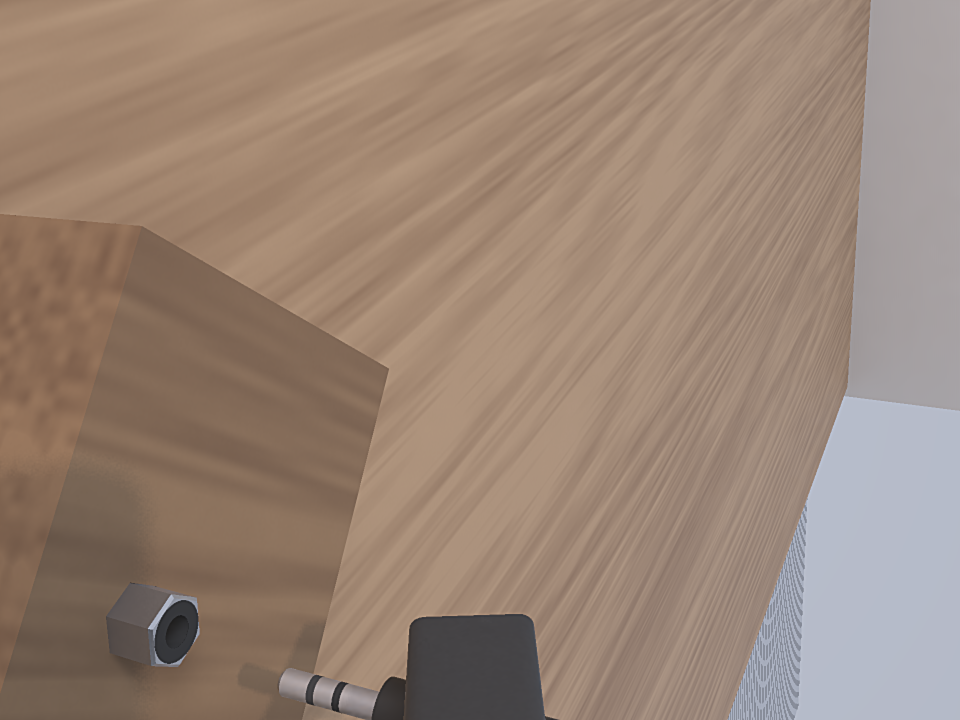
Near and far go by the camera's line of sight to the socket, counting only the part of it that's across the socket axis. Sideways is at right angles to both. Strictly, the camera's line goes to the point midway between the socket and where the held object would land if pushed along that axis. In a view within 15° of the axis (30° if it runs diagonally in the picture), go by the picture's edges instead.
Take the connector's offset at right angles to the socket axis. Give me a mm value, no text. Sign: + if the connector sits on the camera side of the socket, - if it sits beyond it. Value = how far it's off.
-4.0

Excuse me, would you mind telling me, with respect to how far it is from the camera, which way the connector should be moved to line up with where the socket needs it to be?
Nearer the camera

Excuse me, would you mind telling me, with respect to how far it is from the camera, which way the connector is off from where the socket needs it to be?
Too far from the camera

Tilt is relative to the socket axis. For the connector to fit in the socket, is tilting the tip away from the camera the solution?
Yes

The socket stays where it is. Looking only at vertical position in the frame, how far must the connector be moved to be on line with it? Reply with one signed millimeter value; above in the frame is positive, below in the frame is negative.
+2.1 mm
